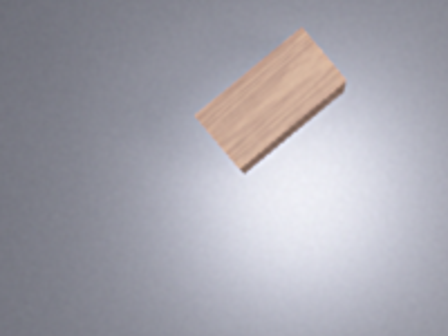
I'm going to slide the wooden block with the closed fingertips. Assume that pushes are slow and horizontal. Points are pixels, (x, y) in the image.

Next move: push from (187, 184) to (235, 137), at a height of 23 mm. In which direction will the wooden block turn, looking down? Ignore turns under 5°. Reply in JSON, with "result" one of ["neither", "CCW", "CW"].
{"result": "neither"}
